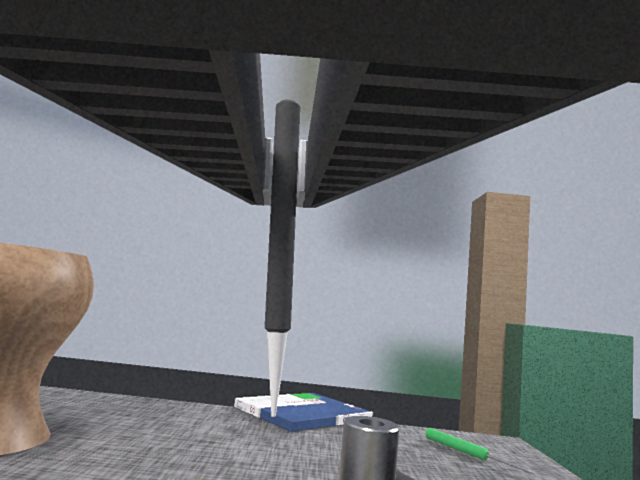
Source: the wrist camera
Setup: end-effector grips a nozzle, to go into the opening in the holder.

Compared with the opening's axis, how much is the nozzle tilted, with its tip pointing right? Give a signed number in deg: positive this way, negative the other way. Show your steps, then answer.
Tip at (273, 416)
50 mm back along its center line: (282, 221)
If it were straight, that would be at (295, 222)
The difference has a component of 12.8 px left
At about 3.71 px/mm, that's 12.8 / 3.71 = 3.5 mm
Its top leans asin(3.5 / 50) = 4° that way, so its tip points right
Final answer: 4

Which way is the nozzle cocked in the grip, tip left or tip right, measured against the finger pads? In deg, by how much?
0 degrees

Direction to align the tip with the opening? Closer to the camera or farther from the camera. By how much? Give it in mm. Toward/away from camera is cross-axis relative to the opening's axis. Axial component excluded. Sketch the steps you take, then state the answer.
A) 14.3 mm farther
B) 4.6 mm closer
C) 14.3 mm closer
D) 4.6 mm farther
Tip at (273, 416), opening at (371, 422)
Gap along the axis ≈ 2.1 mm
Pushed straight in, it lands at (272, 424)
Its miss has a component of 13.7 px closer to the camera
Scale that way ≈ 0.96 px/mm
Offset = 13.7 / 0.96 = 14.3 mm
Final answer: A

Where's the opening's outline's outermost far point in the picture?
(370, 419)

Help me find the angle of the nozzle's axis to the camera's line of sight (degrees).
77 degrees

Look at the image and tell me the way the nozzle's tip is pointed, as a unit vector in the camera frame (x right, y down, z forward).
[-0.03, 0.99, -0.15]

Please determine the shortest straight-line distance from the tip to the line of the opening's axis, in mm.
29.8 mm
